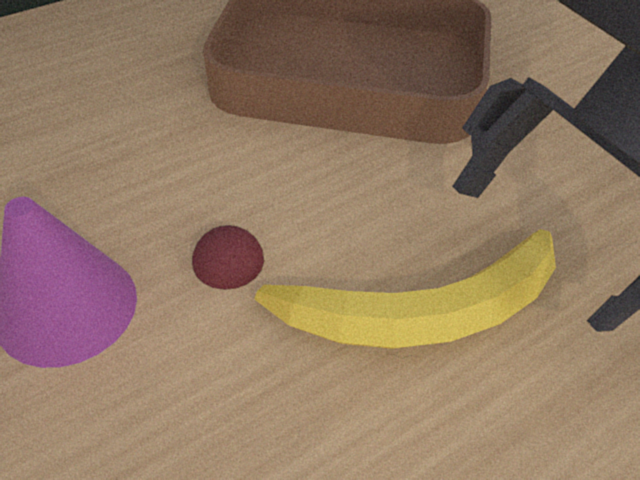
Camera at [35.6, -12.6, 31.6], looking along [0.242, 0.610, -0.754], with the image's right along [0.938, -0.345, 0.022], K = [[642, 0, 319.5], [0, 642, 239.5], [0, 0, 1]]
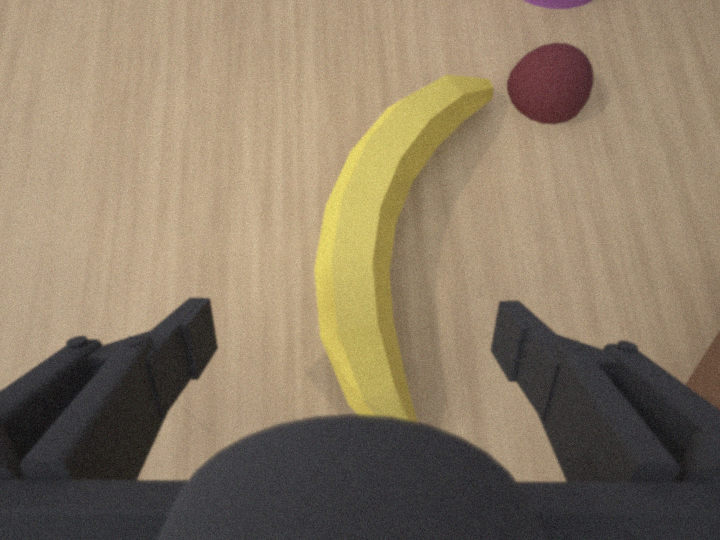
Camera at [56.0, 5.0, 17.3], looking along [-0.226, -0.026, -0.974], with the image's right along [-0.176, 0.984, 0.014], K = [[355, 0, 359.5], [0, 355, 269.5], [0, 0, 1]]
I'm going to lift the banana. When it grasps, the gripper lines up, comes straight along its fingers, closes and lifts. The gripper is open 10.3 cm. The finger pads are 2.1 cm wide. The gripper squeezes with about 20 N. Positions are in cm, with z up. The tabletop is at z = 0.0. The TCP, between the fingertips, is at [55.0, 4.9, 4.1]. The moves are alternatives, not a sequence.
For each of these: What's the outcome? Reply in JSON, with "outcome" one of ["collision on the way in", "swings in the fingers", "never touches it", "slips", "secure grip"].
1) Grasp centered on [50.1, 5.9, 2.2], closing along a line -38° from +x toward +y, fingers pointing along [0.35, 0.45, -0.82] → {"outcome": "slips"}
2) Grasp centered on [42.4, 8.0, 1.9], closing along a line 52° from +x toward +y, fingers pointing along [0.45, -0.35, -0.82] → {"outcome": "slips"}
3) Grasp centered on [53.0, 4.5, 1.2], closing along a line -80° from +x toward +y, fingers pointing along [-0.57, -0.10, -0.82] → {"outcome": "secure grip"}
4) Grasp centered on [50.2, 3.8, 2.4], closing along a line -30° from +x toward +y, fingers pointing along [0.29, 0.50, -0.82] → {"outcome": "collision on the way in"}
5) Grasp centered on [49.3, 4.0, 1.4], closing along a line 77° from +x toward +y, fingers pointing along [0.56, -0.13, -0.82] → {"outcome": "secure grip"}
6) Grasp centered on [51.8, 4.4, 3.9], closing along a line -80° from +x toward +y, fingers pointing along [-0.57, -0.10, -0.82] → {"outcome": "never touches it"}
